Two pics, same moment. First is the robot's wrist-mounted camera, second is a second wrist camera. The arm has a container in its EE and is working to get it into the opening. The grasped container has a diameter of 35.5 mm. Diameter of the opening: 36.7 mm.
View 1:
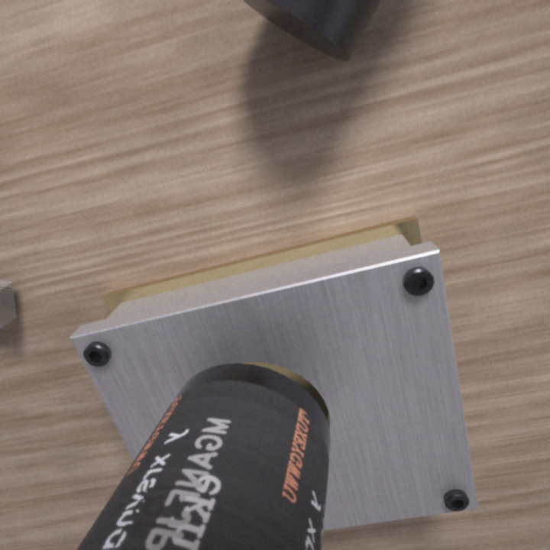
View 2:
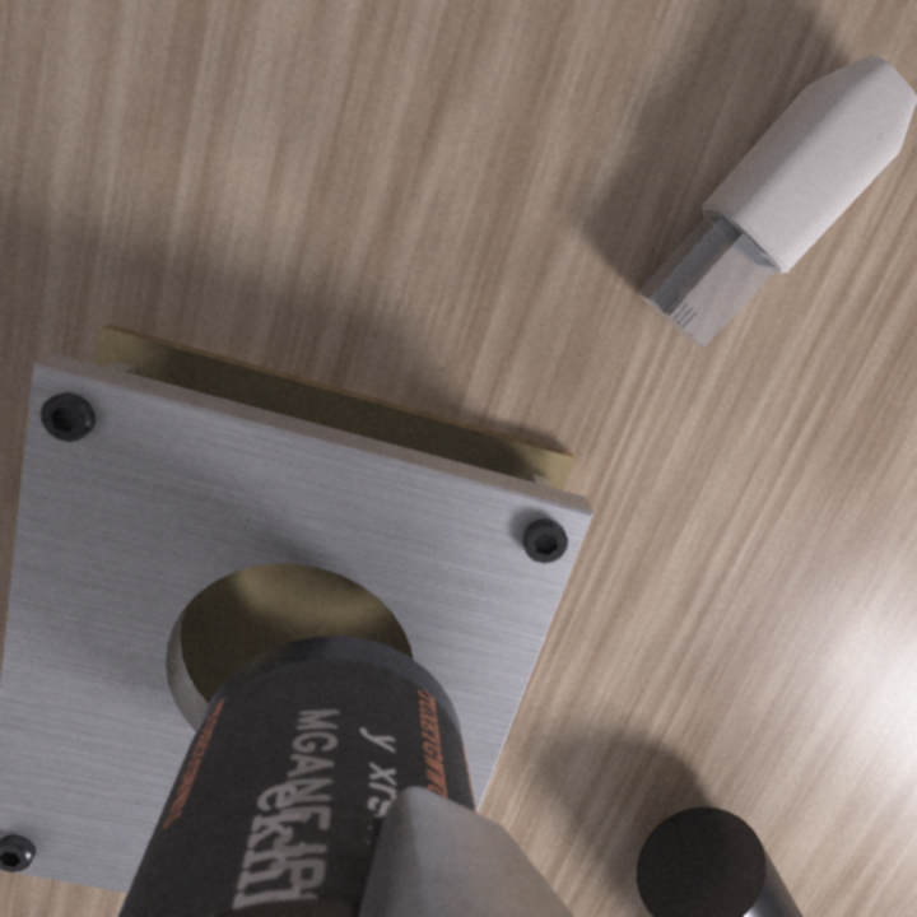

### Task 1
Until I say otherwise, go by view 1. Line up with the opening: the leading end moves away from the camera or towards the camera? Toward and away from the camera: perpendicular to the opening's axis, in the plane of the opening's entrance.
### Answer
away
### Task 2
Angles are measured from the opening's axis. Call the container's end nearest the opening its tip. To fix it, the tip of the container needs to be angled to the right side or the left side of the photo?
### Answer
It needs to be angled to the left side.
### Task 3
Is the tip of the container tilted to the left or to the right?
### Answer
The tip is tilted to the right.
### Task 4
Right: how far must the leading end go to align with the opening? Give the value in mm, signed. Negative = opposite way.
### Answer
1.3
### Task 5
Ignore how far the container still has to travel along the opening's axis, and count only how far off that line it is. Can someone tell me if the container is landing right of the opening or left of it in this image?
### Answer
It's landing left of it.
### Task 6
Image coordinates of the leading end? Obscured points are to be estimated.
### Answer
(251, 426)
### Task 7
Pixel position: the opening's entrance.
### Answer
(257, 423)
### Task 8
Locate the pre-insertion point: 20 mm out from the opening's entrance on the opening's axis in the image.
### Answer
(248, 490)
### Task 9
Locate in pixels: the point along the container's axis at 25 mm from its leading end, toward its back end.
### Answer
(215, 529)
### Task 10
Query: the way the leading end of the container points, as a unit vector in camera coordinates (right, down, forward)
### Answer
[0.19, -0.36, 0.91]
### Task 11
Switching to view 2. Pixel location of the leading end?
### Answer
(332, 748)
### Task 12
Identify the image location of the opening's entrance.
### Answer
(291, 673)
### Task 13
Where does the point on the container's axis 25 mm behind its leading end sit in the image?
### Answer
(316, 900)
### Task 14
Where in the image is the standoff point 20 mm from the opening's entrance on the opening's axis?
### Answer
(259, 775)
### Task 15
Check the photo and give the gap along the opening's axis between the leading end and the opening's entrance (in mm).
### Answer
10.7 mm
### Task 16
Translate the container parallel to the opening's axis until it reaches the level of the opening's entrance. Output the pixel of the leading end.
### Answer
(342, 697)
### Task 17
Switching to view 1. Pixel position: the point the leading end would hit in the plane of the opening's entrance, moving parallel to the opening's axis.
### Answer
(256, 396)
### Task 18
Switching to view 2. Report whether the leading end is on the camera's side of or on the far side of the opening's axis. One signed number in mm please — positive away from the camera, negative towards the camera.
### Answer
2.3
